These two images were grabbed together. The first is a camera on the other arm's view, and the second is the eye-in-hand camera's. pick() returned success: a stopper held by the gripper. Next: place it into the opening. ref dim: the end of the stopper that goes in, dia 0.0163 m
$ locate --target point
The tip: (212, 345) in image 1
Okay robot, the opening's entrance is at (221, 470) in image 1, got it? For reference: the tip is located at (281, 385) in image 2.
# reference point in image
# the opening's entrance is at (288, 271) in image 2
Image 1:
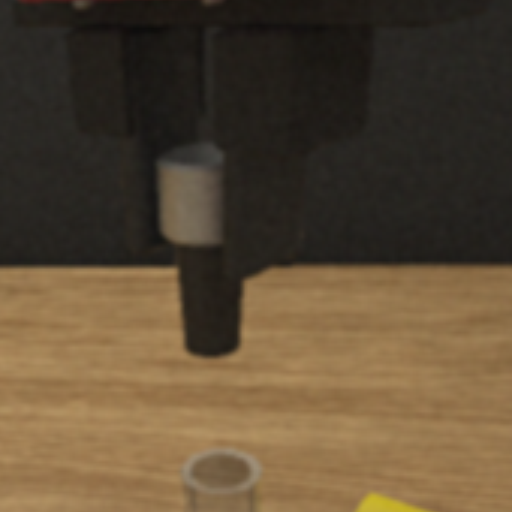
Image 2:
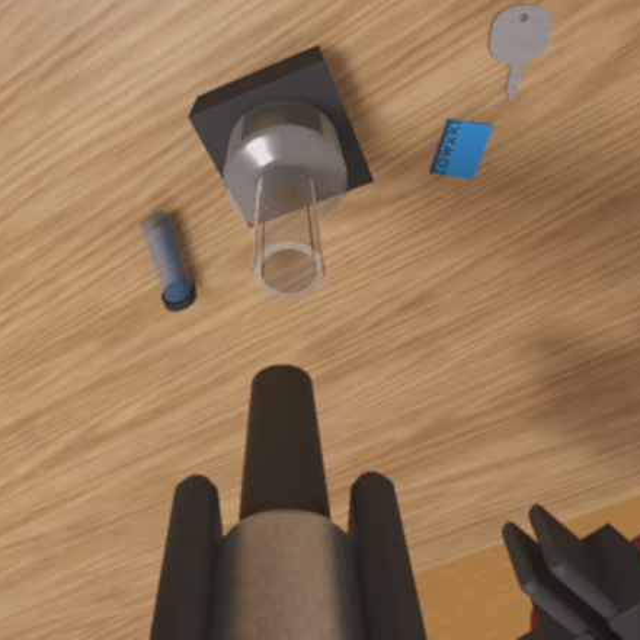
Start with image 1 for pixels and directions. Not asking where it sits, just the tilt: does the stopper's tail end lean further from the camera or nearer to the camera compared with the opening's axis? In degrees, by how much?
0°
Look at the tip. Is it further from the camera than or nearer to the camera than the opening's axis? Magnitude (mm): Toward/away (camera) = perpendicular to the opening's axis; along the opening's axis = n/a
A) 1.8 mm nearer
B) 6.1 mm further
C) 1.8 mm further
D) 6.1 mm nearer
C
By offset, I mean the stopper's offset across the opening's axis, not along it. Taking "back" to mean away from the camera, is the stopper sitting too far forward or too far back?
too far back
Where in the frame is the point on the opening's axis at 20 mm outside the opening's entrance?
(220, 408)
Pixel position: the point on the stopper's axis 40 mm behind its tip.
(209, 182)
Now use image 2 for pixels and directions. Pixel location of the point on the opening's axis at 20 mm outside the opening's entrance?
(290, 324)
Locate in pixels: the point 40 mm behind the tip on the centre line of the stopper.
(287, 633)
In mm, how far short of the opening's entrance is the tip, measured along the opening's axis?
37.5 mm
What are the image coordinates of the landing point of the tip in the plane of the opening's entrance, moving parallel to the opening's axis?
(280, 271)
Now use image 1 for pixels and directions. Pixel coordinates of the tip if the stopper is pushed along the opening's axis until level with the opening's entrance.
(214, 467)
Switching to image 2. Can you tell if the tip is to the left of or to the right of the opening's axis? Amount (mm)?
left, 2.6 mm
